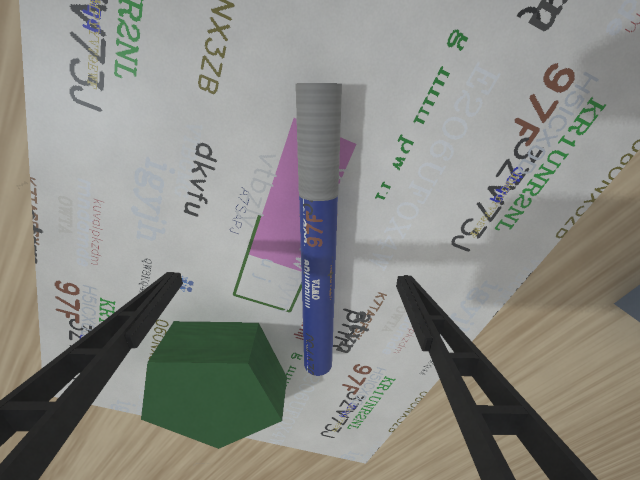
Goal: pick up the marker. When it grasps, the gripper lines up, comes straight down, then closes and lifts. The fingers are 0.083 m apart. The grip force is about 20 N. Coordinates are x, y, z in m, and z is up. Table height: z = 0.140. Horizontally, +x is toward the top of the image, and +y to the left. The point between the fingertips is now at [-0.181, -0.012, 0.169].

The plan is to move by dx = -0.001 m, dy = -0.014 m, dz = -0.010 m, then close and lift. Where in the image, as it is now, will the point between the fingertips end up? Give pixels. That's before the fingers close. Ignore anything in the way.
[324, 266]

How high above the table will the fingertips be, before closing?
0.019 m

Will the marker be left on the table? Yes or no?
Yes
